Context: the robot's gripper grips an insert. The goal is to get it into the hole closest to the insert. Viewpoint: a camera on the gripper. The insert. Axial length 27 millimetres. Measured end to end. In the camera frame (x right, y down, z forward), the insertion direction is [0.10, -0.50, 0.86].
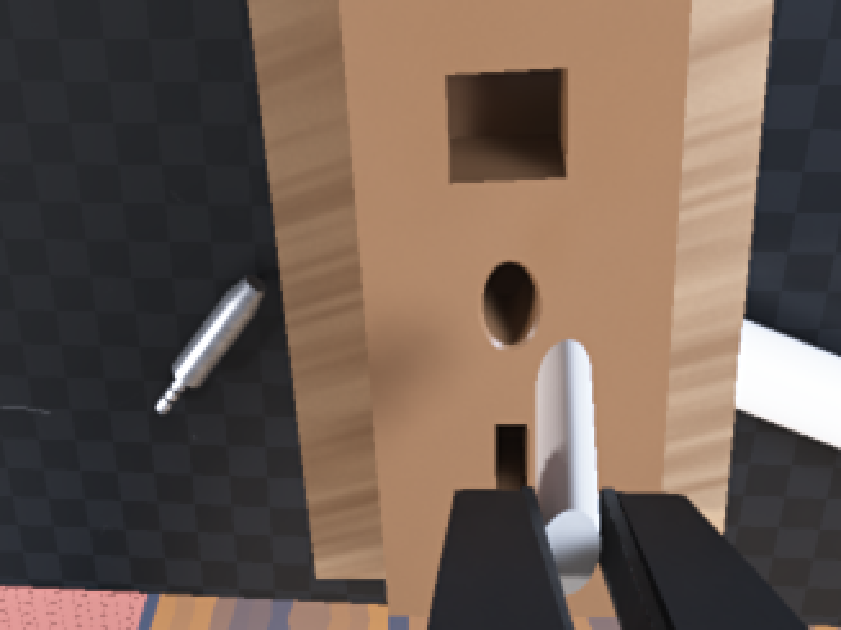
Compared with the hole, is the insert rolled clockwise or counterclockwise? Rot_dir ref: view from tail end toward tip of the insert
clockwise
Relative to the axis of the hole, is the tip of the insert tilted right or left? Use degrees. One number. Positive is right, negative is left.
4
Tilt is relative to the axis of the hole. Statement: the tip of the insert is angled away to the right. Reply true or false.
true
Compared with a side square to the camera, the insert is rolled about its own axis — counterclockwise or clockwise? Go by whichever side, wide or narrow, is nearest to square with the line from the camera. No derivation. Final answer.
clockwise
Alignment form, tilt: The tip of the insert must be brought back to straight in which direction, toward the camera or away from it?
The tip must be brought back 2° away from the camera.
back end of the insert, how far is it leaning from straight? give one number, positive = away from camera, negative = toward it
+2°
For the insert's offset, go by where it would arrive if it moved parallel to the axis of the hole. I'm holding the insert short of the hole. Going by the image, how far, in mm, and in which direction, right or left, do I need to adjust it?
5.3 mm, left
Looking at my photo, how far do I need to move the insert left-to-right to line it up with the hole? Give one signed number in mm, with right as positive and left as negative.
-5.3 mm
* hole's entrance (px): [509, 306]
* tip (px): [563, 380]
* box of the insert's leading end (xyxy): [536, 340, 590, 418]
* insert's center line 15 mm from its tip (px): [565, 468]
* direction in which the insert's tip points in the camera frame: [0.16, -0.53, 0.83]
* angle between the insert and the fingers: 11°
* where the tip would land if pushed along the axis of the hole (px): [552, 304]
